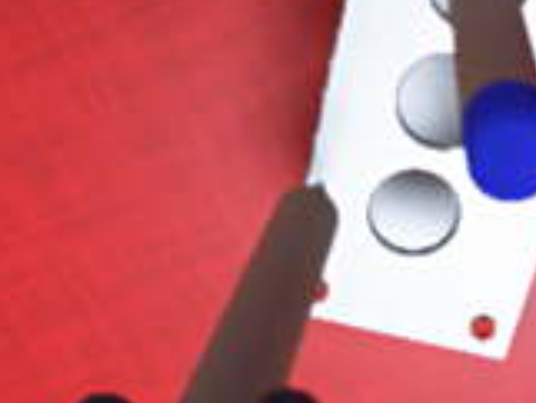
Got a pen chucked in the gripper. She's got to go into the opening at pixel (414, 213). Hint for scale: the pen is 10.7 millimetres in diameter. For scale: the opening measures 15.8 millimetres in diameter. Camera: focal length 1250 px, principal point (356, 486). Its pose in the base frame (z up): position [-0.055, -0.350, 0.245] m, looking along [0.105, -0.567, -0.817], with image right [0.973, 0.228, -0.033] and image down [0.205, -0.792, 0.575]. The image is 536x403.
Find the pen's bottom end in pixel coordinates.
(321, 183)
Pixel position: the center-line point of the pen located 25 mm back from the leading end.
(303, 226)
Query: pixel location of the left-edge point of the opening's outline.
(369, 210)
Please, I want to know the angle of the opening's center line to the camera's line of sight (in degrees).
23
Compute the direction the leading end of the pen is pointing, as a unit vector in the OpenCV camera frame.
[0.09, -0.48, 0.87]
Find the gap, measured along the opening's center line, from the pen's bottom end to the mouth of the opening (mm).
2
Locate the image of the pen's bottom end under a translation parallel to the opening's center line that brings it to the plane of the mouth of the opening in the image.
(322, 179)
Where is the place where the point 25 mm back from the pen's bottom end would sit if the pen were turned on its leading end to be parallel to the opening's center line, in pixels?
(312, 243)
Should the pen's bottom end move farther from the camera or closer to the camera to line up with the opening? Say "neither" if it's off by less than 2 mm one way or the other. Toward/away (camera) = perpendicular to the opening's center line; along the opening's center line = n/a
farther
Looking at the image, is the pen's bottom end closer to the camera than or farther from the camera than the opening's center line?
closer
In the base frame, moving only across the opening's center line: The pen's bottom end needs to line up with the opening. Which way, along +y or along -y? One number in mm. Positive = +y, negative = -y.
-2
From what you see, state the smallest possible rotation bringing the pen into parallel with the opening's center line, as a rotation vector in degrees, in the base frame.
[5, 4, 0]
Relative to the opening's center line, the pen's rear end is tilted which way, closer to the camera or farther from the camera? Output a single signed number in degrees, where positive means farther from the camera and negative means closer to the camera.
-6
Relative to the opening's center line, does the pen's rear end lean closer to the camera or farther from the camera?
closer
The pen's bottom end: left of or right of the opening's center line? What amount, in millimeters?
16 mm left
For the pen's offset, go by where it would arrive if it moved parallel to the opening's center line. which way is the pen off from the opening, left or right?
left
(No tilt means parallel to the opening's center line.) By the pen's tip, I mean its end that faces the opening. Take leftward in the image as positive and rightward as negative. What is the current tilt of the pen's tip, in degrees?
-3°
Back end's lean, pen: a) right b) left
b
